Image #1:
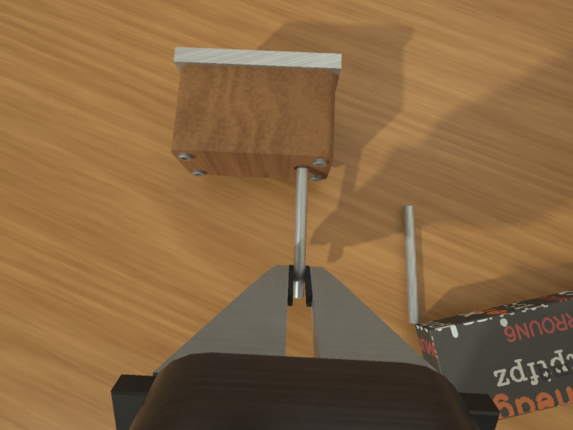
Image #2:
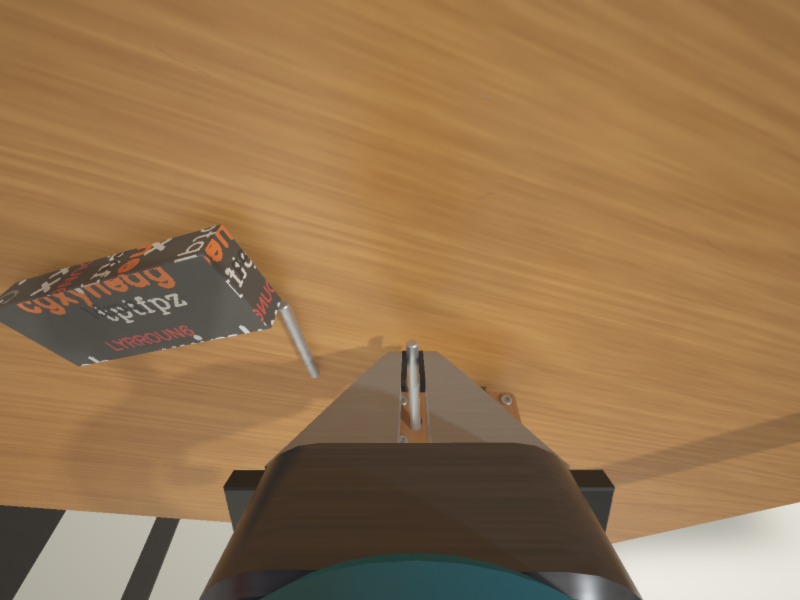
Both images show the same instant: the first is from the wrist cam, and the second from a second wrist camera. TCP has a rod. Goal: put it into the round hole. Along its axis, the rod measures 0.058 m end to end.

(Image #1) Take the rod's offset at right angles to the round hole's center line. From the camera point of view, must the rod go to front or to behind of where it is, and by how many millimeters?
To behind, 3 mm
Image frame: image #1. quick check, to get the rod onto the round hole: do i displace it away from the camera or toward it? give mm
away from the camera, 3 mm
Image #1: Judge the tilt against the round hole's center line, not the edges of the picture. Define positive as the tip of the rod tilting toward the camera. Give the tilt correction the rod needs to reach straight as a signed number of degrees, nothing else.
-12.0
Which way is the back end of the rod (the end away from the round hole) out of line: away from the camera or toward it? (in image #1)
Away from the camera
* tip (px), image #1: (302, 167)
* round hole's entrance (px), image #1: (301, 168)
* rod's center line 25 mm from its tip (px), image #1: (300, 224)
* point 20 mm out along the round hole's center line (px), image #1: (299, 211)
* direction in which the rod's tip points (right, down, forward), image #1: [0.03, -1.00, -0.02]
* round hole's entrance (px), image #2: (415, 421)
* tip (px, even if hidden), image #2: (415, 426)
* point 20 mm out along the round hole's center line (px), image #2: (415, 403)
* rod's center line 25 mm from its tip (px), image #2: (414, 394)
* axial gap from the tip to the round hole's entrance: 1 mm
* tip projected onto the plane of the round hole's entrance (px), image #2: (415, 427)
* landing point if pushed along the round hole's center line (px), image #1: (302, 166)
